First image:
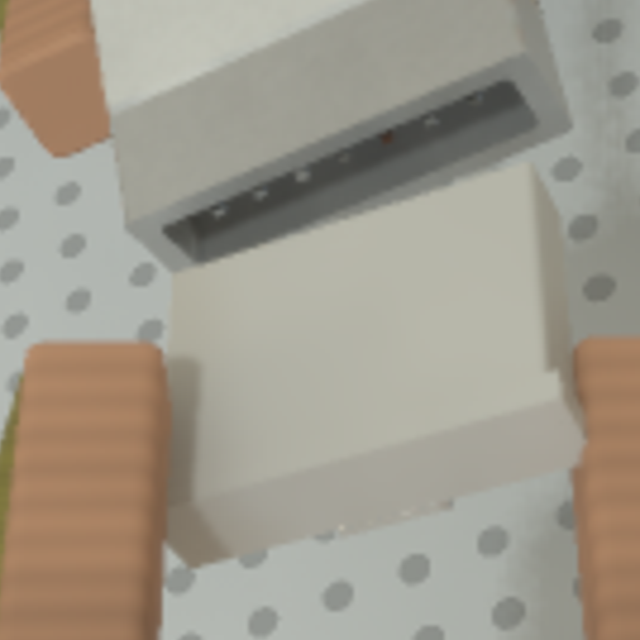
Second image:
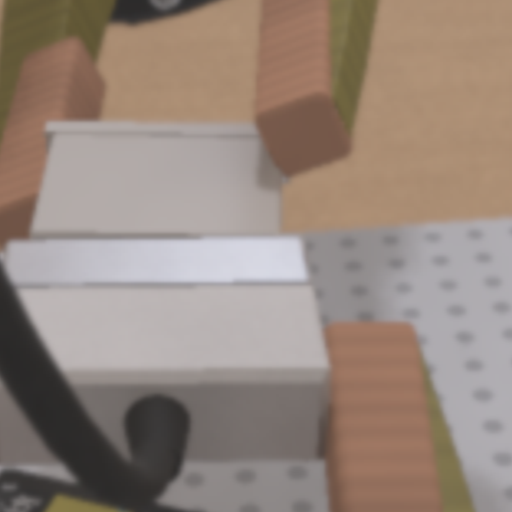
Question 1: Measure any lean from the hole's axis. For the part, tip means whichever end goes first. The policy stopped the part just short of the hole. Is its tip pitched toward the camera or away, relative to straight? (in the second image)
Its tip is pitched away from the camera.
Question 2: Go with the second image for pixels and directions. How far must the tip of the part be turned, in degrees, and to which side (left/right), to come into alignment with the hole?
5 degrees, right
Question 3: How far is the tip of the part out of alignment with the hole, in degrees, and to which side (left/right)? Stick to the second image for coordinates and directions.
5 degrees, left
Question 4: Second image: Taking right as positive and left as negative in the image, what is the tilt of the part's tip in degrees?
-5°
